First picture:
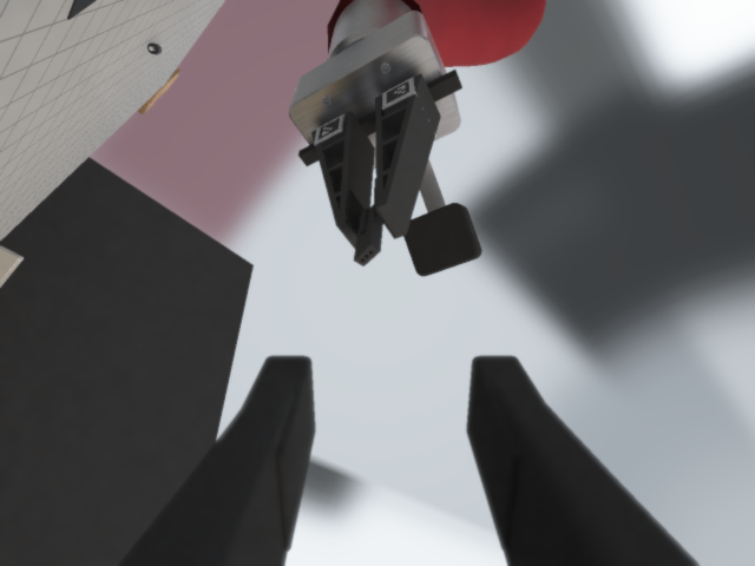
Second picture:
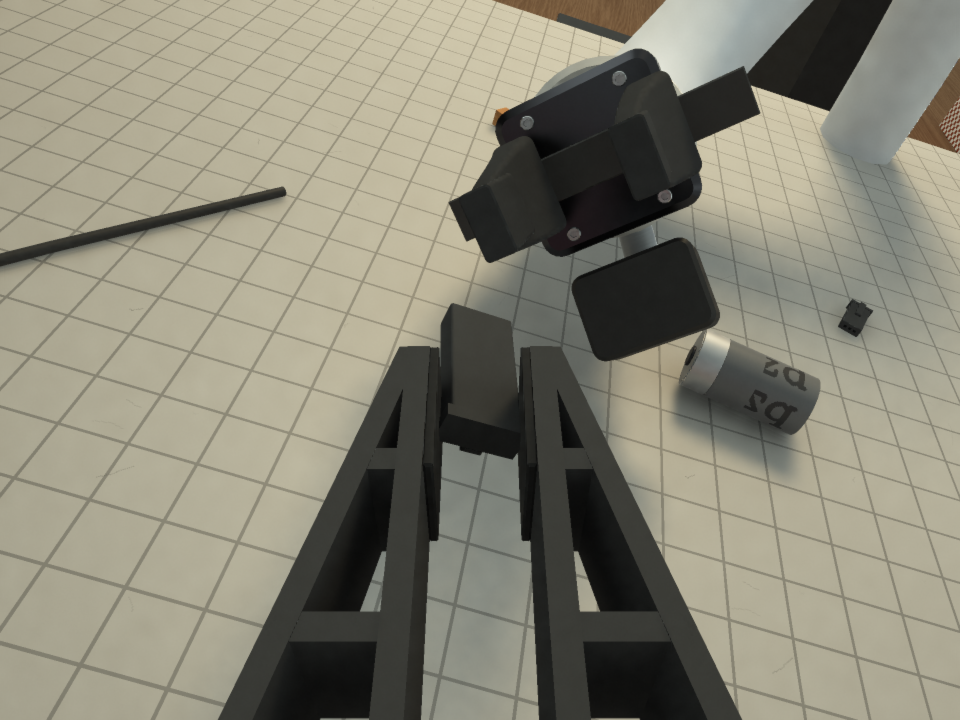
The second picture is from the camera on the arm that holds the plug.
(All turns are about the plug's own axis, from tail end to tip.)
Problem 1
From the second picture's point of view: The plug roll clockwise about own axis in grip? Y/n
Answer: yes

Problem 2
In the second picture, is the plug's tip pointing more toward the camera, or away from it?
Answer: away

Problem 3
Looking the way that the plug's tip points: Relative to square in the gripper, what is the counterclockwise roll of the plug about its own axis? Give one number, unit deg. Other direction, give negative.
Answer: -23.3
